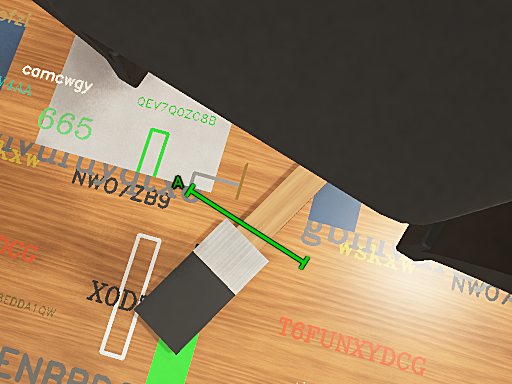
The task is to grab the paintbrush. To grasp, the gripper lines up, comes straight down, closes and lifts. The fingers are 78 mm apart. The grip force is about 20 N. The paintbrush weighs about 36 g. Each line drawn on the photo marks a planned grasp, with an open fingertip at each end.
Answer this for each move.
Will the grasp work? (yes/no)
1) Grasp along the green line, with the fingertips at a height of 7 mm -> yes
